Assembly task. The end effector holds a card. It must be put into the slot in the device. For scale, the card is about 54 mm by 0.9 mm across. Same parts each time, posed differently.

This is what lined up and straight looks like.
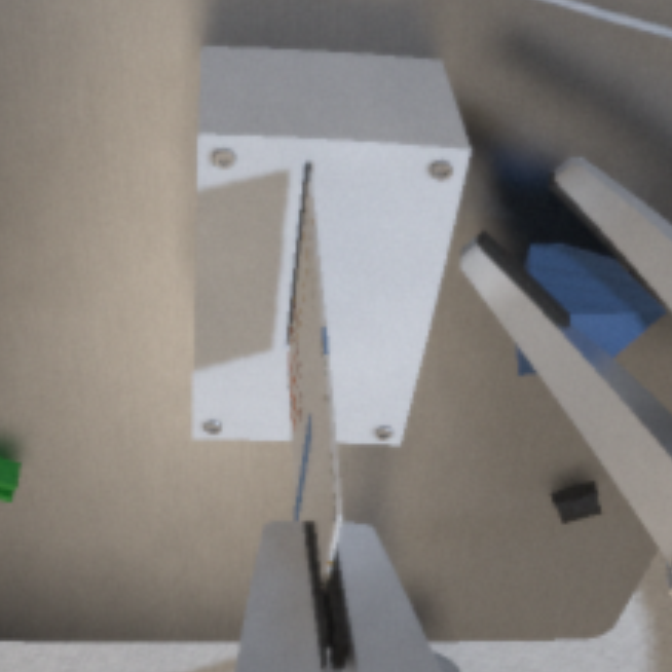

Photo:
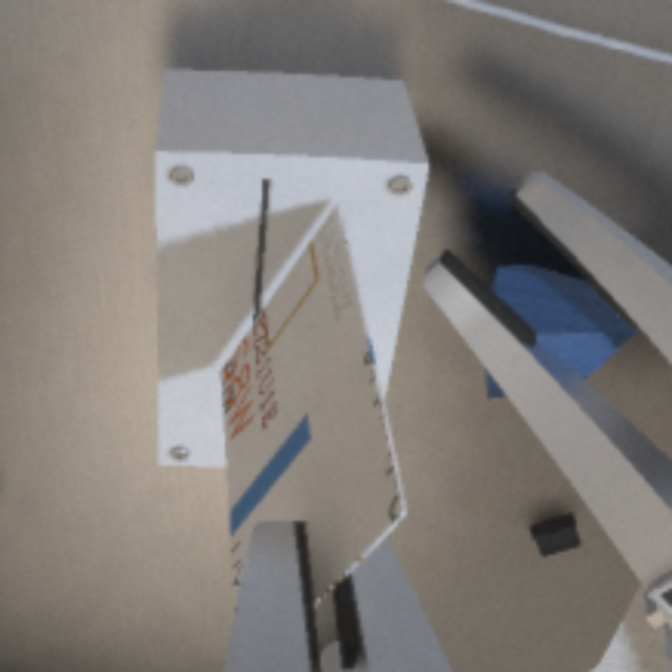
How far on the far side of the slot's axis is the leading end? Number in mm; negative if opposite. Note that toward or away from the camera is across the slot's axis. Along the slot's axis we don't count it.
1.1
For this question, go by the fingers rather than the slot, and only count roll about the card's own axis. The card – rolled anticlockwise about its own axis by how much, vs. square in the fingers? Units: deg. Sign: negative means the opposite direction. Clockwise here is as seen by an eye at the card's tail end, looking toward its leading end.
-25
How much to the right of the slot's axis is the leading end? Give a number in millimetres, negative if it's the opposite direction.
3.8
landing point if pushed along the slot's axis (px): (276, 284)
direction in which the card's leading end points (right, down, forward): [-0.03, -0.79, 0.62]

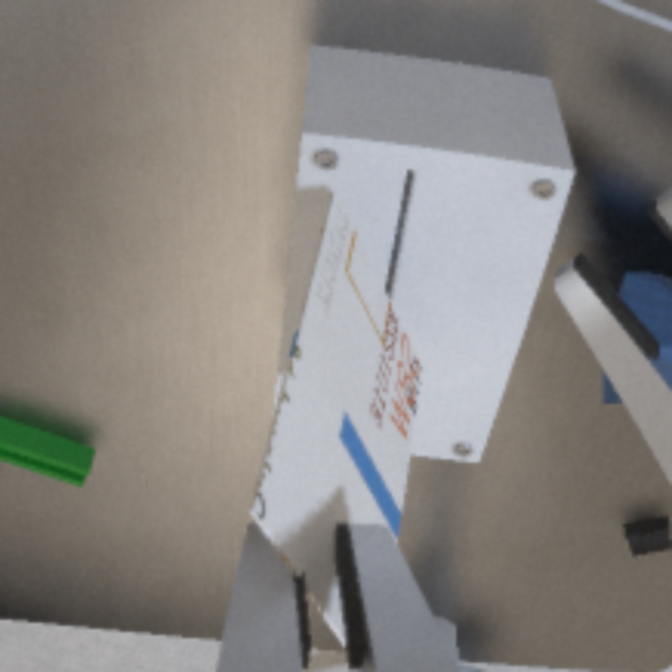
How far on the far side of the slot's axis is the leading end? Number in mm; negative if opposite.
1.4
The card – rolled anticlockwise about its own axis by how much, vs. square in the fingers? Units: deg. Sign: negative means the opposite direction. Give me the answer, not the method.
29
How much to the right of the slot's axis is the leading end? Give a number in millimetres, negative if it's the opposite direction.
-2.6
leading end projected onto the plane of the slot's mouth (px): (380, 274)
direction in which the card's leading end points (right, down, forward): [0.23, -0.80, 0.55]

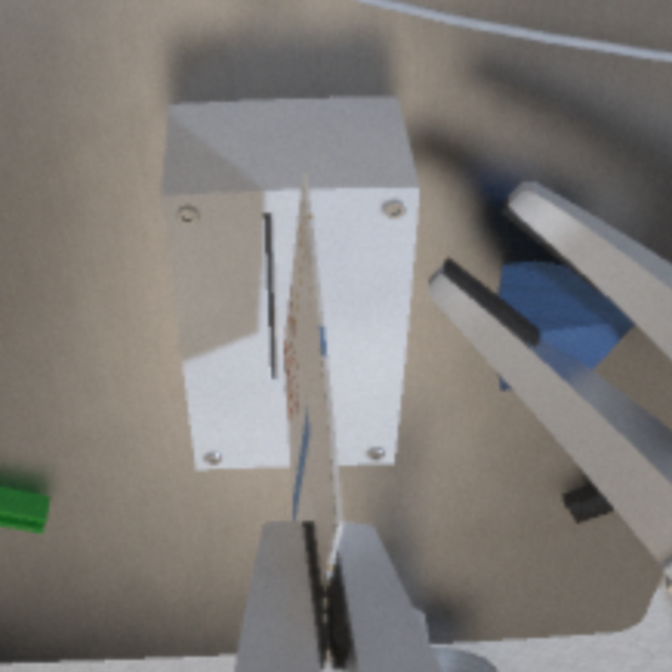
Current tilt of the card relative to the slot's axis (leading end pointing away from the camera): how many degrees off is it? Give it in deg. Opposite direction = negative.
-2
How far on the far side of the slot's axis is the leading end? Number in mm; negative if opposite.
-19.6
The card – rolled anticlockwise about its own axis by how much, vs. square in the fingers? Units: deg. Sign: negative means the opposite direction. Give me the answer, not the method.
0
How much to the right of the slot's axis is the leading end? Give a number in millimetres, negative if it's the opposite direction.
5.8
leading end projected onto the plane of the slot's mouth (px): (292, 239)
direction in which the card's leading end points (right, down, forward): [0.00, -0.84, 0.54]

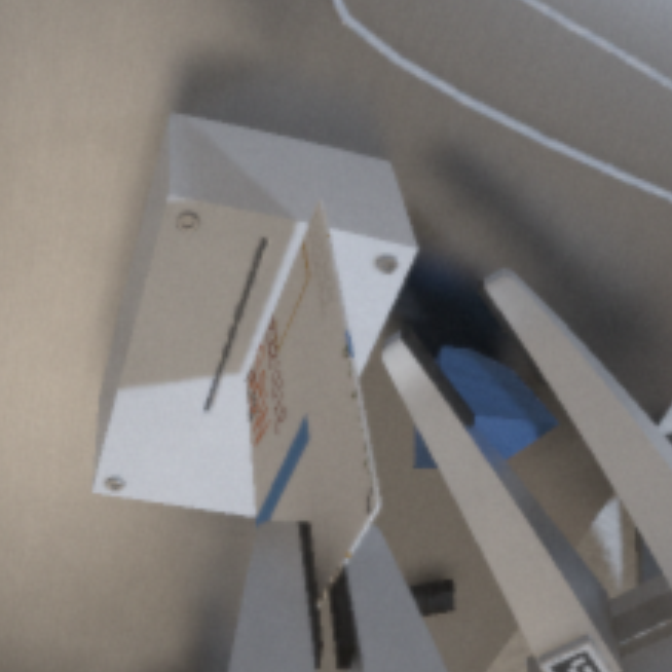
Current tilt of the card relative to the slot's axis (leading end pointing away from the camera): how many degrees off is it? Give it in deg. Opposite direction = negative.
-1
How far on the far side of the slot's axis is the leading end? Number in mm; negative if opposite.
-12.2
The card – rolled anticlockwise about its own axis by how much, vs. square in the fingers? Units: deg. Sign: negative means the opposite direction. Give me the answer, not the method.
-14
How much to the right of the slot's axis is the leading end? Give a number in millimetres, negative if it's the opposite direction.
12.0
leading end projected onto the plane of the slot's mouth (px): (280, 286)
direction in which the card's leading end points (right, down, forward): [-0.02, -0.78, 0.63]

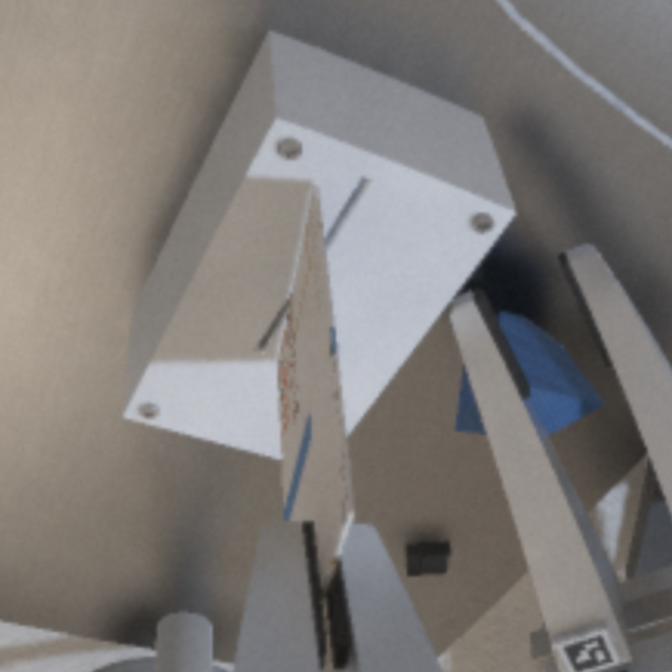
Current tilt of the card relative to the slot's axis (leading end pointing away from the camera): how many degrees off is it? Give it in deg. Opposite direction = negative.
0
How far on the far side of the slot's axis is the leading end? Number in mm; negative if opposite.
1.9
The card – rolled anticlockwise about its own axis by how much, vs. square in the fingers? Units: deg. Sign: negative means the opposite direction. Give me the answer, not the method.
-4
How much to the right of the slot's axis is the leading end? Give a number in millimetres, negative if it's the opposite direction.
-3.2
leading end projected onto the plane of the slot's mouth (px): (295, 277)
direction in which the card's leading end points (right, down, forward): [0.01, -0.81, 0.58]

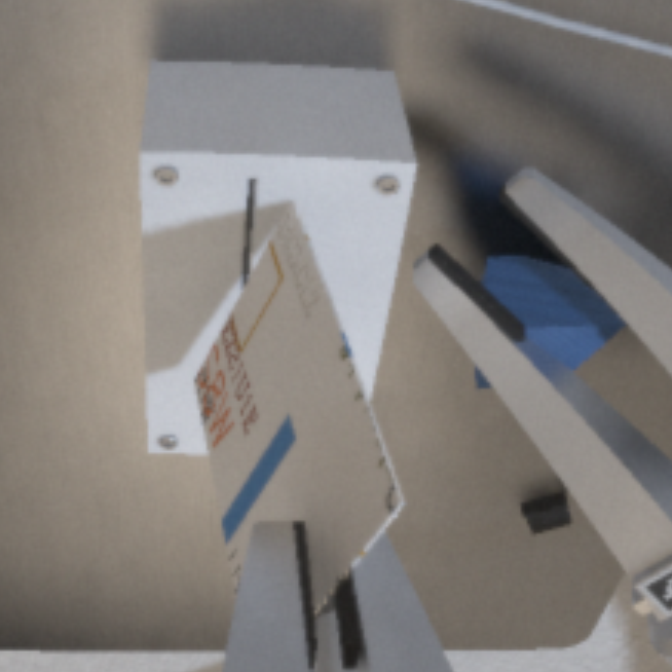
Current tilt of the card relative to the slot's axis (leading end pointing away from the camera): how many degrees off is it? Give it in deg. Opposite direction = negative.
3
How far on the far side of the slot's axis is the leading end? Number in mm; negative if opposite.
2.5
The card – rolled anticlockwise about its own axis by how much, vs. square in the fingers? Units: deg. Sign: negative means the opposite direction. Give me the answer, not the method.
-22
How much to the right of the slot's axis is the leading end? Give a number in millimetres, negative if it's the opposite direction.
-1.1
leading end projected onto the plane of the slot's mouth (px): (241, 285)
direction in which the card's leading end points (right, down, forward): [-0.13, -0.77, 0.62]

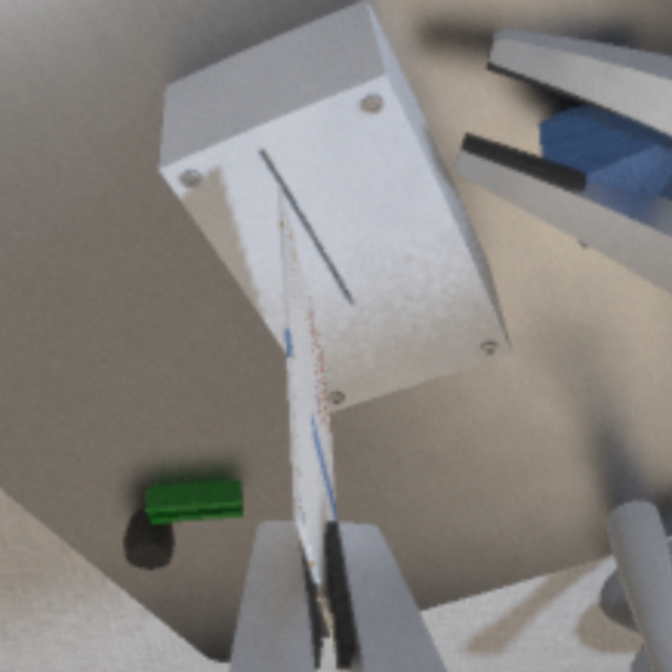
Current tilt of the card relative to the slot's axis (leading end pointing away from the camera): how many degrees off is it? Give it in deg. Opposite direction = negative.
0
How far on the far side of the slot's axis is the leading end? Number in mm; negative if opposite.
-7.4
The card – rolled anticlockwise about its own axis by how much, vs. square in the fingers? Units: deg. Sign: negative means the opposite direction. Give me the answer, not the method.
15
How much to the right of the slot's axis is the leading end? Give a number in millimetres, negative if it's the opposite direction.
-2.6
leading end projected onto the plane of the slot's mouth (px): (297, 210)
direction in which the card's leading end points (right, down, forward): [0.02, -0.82, 0.57]
